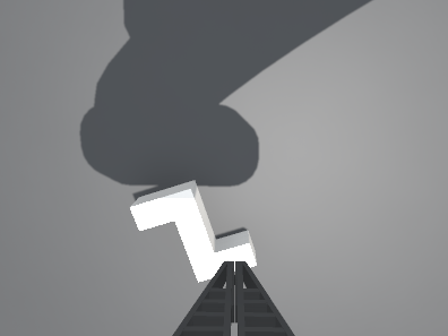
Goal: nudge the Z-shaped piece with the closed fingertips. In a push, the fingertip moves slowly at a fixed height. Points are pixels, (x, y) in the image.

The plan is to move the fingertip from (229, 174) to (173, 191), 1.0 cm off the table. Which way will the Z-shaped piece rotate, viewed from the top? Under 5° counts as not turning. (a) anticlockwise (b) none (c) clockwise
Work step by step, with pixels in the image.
In the image, it goes mostly left.
The center of mass is at (196, 230).
The push's line passes above the center of mass.
Pushing left, above the center of mass, turns it counterclockwise.
Answer: a
